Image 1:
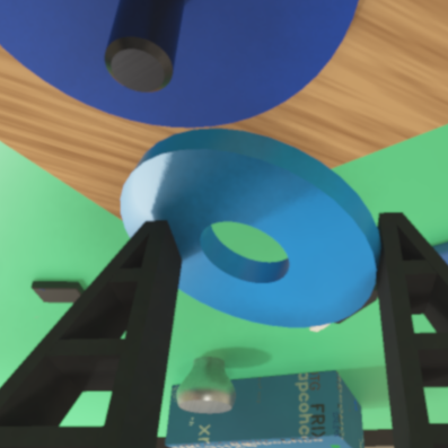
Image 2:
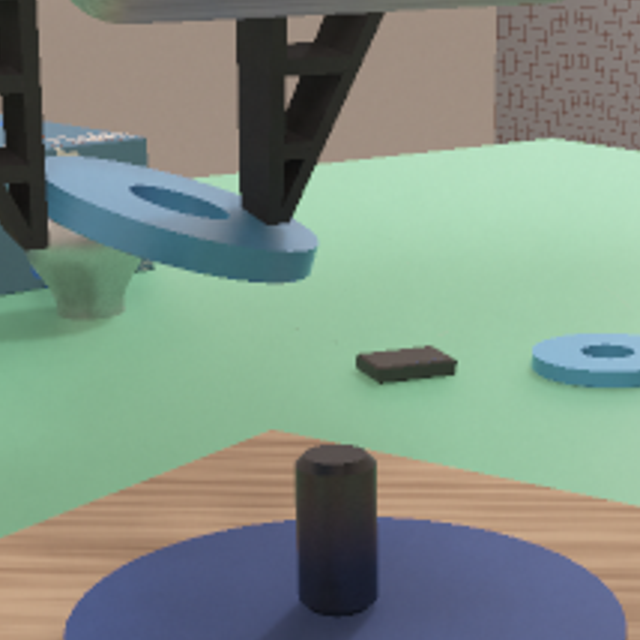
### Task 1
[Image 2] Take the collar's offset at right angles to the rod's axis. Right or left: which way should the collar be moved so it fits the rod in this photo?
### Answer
right

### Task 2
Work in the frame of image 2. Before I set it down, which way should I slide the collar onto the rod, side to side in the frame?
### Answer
Right

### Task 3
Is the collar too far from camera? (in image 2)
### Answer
No

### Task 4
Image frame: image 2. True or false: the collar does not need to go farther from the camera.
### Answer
False

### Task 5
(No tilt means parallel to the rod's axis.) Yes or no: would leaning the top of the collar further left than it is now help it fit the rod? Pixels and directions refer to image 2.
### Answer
yes

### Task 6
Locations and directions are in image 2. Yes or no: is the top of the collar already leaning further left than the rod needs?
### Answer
no
